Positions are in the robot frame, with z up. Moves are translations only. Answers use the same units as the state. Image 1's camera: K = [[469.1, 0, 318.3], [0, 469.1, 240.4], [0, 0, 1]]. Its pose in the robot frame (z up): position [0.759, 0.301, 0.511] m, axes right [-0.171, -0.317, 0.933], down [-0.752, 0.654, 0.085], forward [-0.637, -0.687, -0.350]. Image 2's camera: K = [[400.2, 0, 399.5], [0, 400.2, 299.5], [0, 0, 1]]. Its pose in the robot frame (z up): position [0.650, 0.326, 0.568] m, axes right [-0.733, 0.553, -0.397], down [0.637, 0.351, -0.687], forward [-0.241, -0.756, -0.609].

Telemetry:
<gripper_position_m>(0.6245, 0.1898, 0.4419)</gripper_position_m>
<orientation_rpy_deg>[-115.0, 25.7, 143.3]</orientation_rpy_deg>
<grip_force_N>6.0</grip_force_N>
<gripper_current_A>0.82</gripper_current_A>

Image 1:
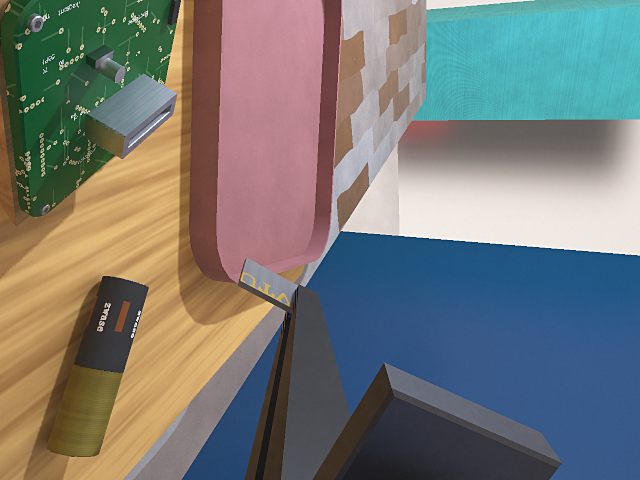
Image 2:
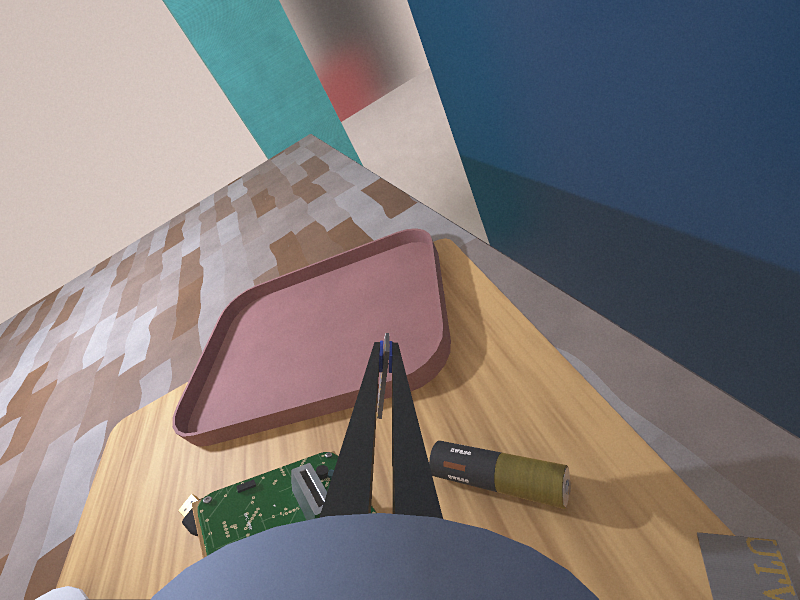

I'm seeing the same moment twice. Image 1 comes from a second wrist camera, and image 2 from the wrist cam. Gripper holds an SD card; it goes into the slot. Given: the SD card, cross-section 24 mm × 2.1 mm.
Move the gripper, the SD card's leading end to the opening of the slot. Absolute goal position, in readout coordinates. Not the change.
(0.6760, 0.1733, 0.4134)

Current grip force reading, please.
6.0 N

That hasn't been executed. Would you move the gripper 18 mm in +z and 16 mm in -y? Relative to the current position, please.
(0.0000, -0.0160, 0.0180)
